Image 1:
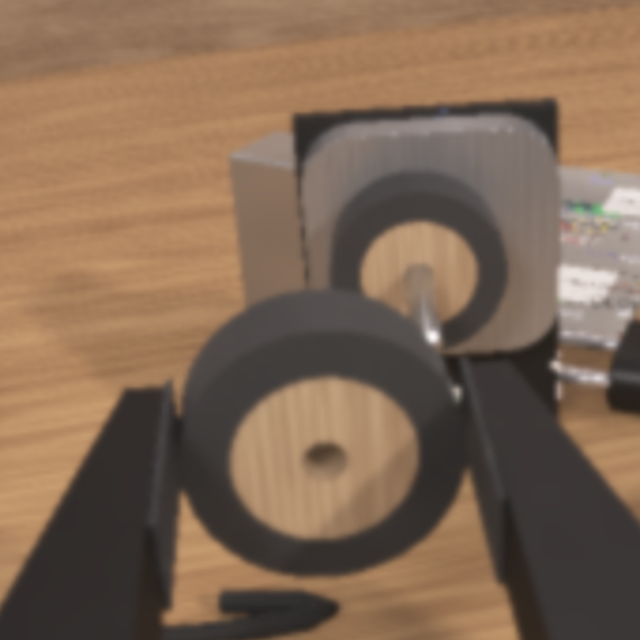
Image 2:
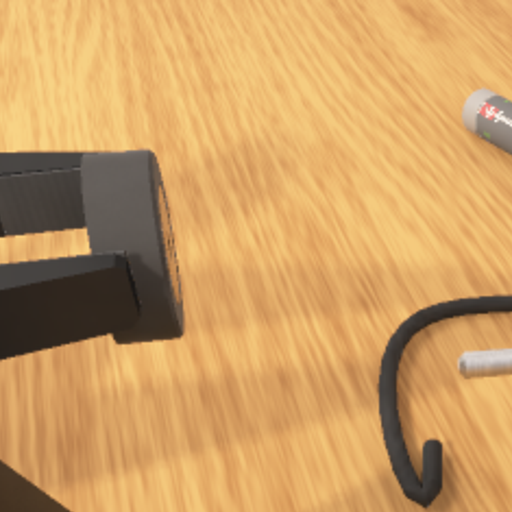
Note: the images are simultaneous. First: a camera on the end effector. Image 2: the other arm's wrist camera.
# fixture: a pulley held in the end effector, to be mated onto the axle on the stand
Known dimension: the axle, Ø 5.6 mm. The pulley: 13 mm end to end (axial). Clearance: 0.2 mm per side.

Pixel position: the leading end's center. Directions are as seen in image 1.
x=316, y=411
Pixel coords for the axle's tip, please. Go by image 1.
x=427, y=348
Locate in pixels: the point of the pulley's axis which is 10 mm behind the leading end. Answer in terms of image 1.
x=322, y=448
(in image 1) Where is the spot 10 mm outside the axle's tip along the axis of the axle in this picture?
x=430, y=375
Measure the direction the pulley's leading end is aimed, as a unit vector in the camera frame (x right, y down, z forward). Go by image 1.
[-0.15, -0.38, 0.91]
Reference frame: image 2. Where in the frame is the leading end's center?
x=169, y=245
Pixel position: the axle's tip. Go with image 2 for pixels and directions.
x=459, y=365
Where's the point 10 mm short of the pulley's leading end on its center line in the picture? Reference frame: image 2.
x=119, y=250
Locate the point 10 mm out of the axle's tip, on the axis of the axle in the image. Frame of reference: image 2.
x=412, y=369
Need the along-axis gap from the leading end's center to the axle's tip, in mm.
58
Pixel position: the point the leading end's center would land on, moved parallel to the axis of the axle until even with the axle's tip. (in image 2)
x=447, y=224
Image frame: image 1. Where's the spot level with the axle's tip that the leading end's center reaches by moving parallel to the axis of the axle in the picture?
x=324, y=240
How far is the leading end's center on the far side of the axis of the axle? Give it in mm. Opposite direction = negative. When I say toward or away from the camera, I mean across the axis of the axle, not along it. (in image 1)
-23
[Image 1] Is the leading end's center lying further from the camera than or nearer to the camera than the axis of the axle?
nearer
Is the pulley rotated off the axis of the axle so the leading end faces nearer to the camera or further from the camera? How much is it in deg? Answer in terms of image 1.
2 degrees further
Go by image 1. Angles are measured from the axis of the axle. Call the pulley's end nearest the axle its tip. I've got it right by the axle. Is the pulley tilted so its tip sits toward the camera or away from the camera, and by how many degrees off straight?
Tip away from the camera, 2°
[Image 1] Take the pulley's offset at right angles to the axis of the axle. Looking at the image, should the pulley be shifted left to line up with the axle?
No
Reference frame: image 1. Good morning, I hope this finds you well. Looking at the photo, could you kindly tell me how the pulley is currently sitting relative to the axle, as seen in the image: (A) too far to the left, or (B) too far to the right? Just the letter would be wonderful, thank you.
A
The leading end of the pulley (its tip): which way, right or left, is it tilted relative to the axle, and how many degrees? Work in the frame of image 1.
Left, 6°
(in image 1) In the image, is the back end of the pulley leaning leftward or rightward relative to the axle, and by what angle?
Rightward, 6°
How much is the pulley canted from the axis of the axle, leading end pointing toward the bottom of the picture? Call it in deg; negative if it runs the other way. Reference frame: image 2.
-1
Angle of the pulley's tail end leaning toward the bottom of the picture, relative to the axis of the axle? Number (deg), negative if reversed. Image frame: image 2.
+1
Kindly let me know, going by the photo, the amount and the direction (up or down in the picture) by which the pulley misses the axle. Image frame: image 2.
Up, 29 mm
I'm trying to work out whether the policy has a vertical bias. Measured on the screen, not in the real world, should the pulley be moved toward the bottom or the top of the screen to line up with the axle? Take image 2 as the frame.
Bottom
